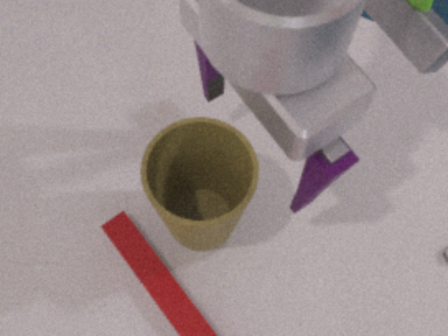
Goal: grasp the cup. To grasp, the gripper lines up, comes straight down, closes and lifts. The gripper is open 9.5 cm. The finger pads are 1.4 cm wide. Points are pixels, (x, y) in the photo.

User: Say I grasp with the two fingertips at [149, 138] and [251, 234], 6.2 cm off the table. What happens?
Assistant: It's held firmly, and lifts cleanly.
